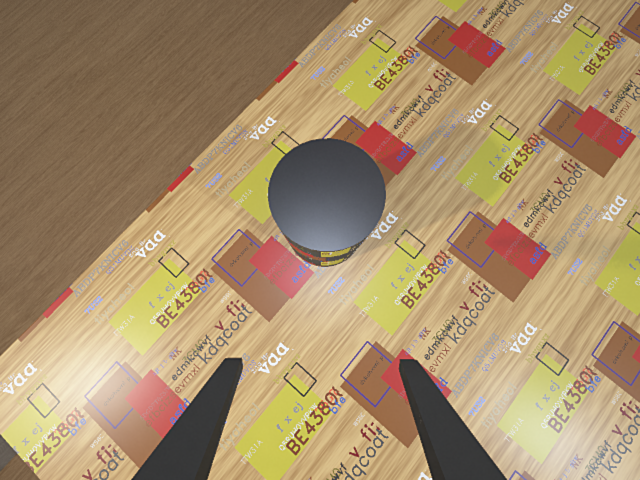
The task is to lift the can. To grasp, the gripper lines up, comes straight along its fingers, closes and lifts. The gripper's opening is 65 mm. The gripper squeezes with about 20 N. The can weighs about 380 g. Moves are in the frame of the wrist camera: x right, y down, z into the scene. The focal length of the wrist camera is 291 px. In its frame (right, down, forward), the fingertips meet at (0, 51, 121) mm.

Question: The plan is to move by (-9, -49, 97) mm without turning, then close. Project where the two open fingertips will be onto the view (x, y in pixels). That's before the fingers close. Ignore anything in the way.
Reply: (265, 243) and (352, 243)

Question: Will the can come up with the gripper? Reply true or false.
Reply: false
